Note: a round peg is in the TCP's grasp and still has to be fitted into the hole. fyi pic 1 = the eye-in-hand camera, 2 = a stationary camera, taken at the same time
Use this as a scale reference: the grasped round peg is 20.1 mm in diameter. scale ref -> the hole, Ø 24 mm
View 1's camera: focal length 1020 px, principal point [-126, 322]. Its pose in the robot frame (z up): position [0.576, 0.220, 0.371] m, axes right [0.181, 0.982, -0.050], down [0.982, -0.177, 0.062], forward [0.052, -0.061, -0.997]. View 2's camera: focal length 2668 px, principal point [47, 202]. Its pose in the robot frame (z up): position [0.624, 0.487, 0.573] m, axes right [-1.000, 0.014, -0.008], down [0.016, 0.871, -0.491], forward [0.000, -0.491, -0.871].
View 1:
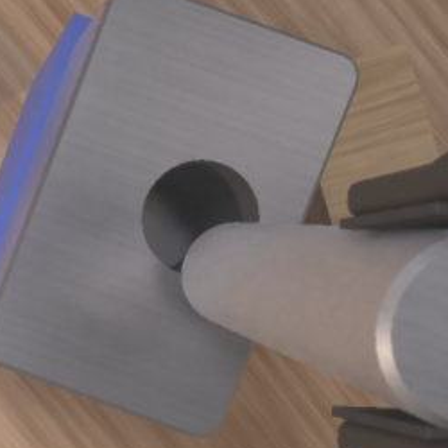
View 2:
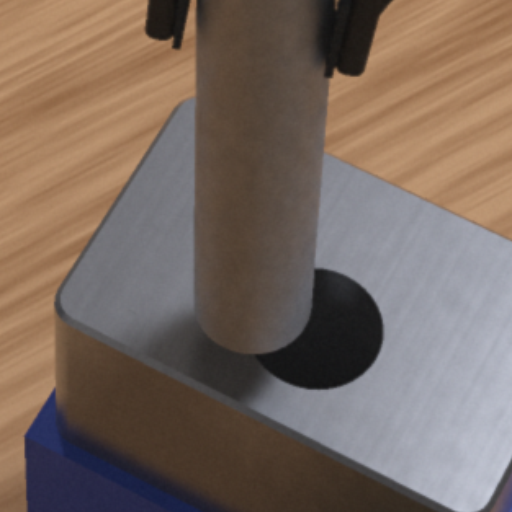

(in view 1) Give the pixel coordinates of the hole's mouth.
[200, 218]

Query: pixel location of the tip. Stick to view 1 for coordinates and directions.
[232, 273]

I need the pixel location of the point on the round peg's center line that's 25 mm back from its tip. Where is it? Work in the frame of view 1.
[268, 282]

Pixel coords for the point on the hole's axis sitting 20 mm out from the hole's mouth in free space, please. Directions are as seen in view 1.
[229, 214]

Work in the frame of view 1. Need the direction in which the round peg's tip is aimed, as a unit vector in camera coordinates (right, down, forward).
[0.11, -0.10, 0.99]

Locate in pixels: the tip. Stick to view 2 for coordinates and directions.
[252, 306]

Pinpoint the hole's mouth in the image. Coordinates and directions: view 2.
[315, 328]

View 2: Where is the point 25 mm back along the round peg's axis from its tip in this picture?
[255, 227]

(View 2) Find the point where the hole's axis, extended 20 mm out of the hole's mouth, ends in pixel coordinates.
[324, 274]

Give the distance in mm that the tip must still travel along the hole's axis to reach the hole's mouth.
11.5 mm

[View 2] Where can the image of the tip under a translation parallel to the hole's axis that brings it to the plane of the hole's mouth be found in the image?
[248, 336]

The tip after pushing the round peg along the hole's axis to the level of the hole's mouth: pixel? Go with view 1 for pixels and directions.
[216, 273]

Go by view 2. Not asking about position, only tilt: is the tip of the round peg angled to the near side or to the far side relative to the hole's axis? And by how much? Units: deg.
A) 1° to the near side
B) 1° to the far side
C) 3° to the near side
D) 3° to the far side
C

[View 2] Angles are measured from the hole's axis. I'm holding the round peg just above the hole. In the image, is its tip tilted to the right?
Yes

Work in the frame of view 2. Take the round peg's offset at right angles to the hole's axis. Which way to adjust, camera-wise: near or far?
Far.

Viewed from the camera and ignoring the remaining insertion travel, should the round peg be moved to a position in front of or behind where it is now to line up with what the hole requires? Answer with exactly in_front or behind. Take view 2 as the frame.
behind

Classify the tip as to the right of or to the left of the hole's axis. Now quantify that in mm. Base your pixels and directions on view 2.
11.3 mm left
